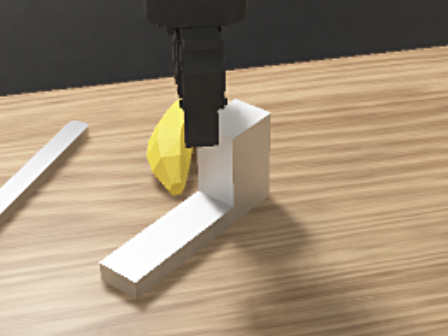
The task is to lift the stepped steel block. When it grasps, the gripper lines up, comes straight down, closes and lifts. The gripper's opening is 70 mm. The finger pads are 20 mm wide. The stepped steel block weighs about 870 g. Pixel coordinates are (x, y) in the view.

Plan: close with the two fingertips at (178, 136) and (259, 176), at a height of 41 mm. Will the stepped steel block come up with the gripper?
Yes.
